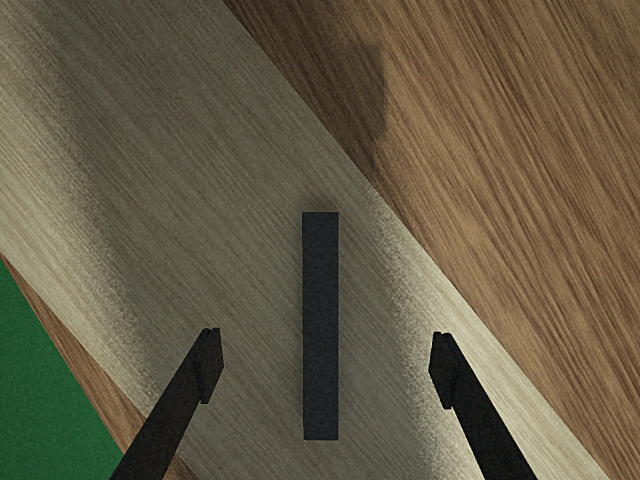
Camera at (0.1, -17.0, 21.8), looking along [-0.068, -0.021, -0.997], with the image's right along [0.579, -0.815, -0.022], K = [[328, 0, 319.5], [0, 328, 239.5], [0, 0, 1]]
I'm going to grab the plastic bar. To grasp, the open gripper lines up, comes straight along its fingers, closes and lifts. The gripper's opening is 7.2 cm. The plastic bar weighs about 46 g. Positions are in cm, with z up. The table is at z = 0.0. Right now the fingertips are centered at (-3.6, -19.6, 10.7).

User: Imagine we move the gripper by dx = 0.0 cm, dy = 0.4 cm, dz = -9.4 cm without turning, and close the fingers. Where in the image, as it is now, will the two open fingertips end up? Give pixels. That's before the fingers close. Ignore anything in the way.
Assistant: (264, 284) and (378, 286)

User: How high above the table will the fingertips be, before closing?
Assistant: 1.3 cm

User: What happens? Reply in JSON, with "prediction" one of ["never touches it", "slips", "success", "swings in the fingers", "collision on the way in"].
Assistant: {"prediction": "success"}

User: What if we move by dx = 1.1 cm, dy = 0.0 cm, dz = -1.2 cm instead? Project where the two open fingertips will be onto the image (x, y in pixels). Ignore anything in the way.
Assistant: (248, 311) and (437, 315)

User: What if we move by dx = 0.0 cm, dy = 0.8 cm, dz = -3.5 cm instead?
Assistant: (231, 306) and (390, 309)

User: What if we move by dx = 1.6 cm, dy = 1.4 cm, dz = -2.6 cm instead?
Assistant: (235, 273) and (405, 276)

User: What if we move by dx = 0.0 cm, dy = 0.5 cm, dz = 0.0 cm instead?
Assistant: (209, 338) and (417, 342)
